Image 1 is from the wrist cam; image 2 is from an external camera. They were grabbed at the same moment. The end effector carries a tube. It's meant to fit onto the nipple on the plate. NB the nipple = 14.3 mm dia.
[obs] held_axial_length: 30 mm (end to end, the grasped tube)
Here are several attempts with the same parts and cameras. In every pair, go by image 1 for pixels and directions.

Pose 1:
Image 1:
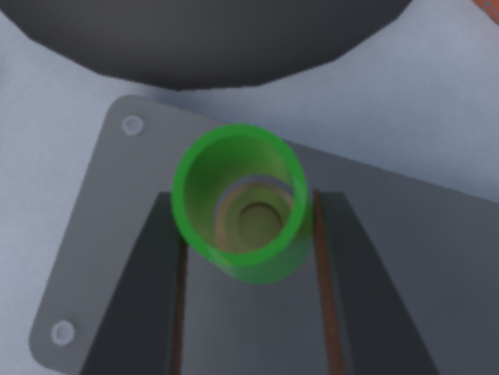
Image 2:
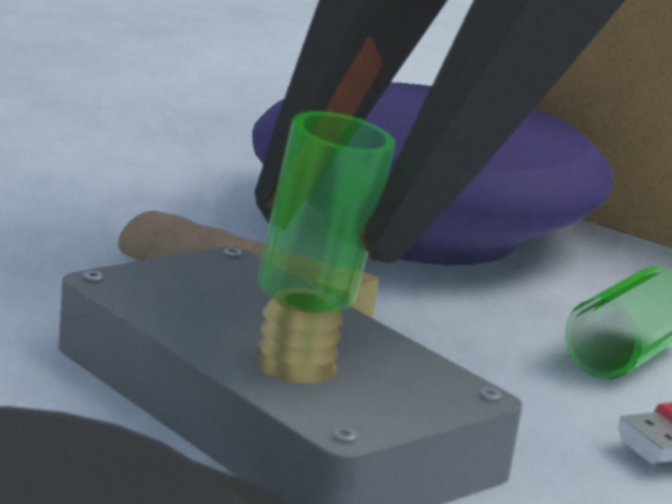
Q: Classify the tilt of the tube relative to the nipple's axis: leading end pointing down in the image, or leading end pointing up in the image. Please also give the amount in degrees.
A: Up, 1°
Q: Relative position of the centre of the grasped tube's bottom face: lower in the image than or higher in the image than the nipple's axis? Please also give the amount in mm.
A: 0 mm
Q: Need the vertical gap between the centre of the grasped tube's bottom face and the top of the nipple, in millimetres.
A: 2 mm

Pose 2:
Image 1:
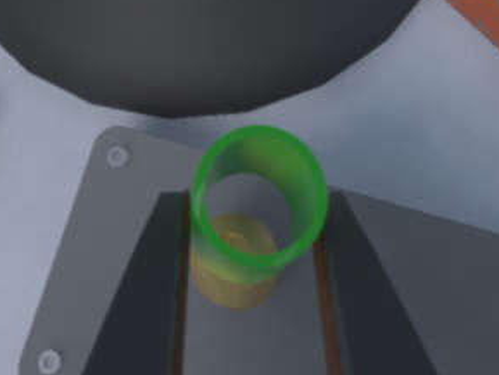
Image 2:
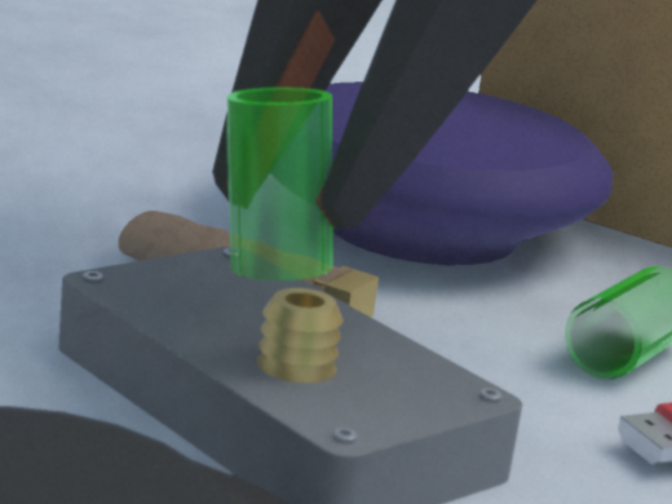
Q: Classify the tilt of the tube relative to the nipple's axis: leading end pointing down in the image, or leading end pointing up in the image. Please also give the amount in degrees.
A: Up, 1°
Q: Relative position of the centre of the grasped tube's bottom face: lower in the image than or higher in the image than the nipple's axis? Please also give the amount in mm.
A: Higher, 4 mm
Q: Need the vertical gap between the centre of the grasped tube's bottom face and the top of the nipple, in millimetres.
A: 6 mm

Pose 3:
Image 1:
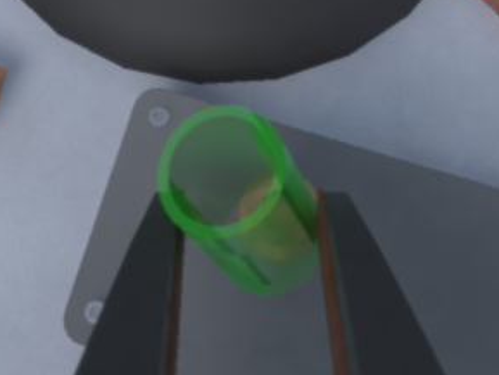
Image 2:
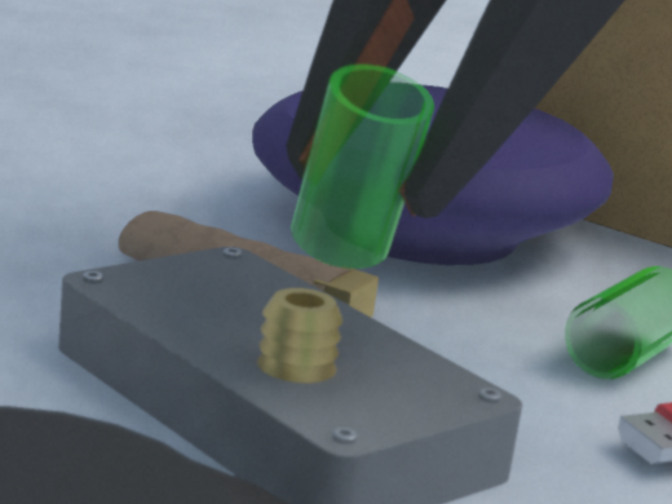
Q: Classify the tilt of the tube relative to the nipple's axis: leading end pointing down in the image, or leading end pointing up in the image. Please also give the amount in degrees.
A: Down, 9°
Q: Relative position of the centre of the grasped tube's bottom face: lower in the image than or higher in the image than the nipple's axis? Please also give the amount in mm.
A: Lower, 5 mm
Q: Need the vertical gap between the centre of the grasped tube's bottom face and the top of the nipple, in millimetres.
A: 11 mm

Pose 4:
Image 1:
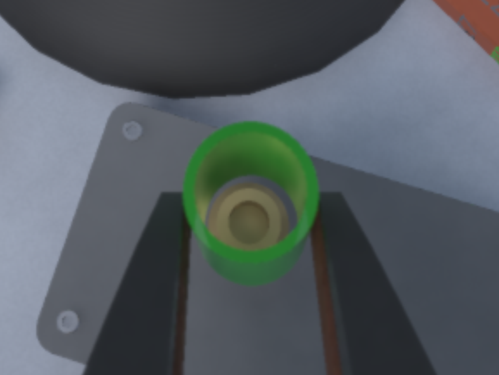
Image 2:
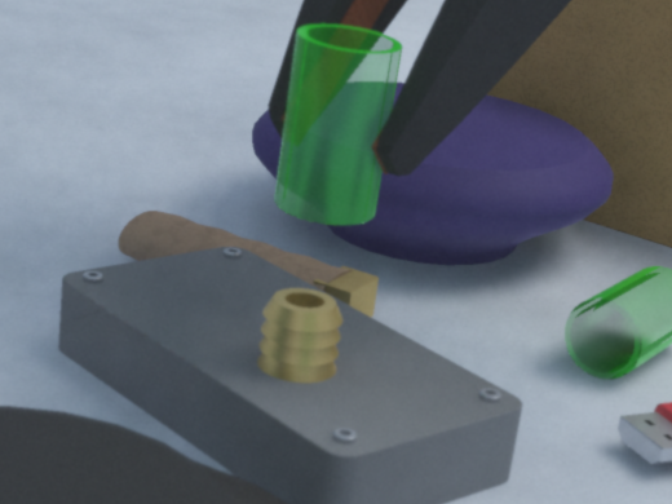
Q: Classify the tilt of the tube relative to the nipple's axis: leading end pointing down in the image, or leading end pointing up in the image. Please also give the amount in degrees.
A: 0°
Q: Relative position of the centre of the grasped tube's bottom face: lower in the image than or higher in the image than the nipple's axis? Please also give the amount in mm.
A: Lower, 3 mm
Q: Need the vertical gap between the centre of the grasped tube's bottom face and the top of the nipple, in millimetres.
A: 17 mm

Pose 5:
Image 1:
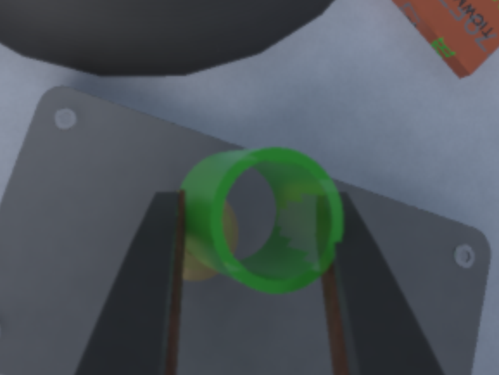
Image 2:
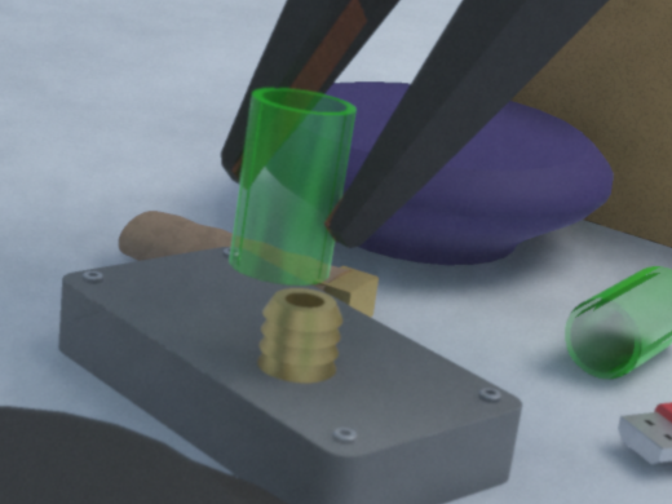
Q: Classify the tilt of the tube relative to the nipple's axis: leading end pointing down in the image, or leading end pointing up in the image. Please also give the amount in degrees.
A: Up, 4°
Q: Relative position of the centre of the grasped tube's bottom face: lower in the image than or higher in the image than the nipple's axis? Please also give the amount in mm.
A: Higher, 3 mm
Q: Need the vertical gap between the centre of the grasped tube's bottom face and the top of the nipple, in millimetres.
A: 6 mm

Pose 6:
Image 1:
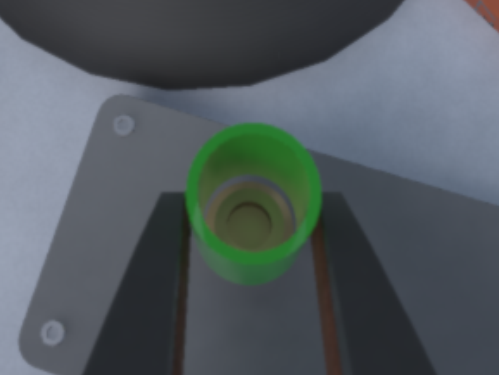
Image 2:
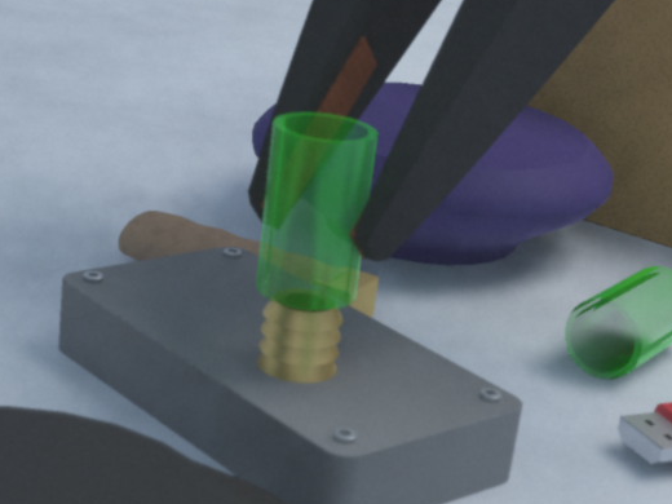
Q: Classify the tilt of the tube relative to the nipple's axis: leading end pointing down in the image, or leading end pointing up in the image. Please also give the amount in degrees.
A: 0°
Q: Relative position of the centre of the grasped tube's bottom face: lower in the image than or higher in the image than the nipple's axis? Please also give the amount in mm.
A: 0 mm
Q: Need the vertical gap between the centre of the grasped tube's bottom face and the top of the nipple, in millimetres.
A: 2 mm
